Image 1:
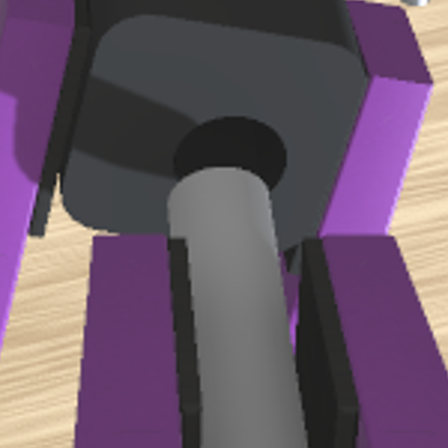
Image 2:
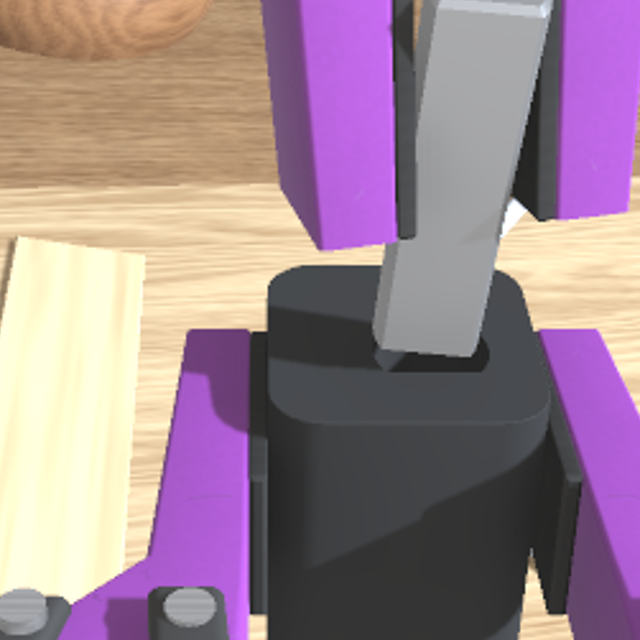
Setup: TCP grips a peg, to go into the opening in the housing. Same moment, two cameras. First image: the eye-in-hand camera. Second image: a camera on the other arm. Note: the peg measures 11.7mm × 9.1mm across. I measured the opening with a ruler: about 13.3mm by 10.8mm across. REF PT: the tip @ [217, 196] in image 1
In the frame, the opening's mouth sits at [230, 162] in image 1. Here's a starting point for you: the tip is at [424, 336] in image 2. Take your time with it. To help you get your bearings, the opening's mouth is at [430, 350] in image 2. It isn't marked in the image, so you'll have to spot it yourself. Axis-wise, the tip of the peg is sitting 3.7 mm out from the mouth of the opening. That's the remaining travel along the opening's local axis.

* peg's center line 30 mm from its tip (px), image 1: [245, 415]
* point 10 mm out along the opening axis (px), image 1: [237, 217]
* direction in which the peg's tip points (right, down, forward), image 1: [-0.05, -0.73, 0.68]
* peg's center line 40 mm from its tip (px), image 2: [481, 29]
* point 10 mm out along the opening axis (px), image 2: [436, 276]
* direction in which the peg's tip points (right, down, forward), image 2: [-0.06, 0.75, 0.66]
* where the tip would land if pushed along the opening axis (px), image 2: [422, 363]
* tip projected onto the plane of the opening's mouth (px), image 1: [215, 176]
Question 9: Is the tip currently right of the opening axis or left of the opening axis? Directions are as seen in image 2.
left
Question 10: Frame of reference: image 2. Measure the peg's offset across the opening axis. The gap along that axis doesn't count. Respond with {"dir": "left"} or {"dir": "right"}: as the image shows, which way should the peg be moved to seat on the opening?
{"dir": "right"}
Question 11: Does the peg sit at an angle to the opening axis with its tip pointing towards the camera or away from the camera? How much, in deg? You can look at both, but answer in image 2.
away, 9 deg
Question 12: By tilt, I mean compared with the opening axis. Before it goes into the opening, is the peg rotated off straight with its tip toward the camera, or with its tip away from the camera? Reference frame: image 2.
It's rotated with its tip away from the camera.
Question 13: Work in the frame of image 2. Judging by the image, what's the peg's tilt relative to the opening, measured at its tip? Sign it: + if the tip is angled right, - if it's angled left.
-5°
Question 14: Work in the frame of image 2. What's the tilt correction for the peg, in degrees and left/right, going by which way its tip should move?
5° right
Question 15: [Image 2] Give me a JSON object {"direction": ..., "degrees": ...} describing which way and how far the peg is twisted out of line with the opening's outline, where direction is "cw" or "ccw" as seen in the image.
{"direction": "cw", "degrees": 4}
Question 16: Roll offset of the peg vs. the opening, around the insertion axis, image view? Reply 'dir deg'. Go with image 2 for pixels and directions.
cw 4
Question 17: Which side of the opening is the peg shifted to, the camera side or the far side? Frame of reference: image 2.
The camera side, 2.6 mm.
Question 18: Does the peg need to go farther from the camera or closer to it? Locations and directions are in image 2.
Farther from the camera, by 2.6 mm.
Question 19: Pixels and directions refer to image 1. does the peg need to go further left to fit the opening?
no
